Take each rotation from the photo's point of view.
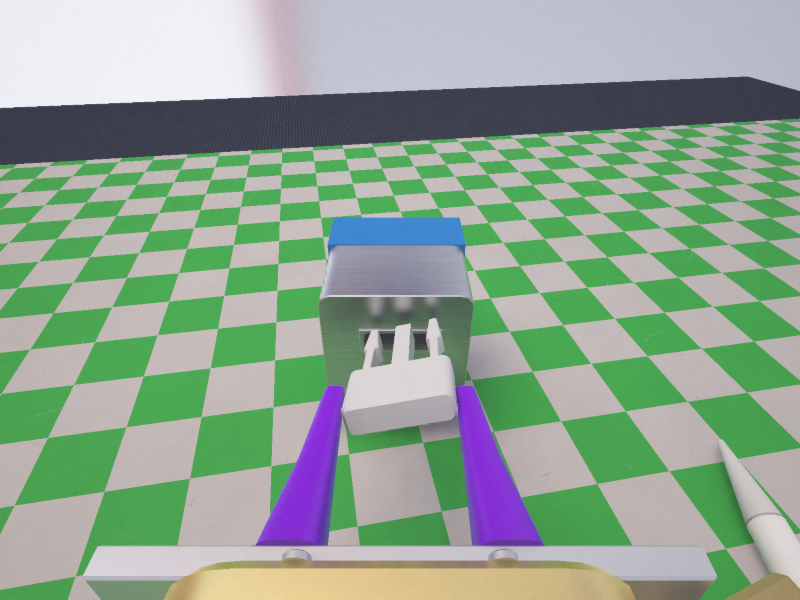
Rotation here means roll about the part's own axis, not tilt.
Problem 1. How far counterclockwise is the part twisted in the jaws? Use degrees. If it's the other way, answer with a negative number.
+13
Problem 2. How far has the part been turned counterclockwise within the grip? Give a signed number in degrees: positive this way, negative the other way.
+13
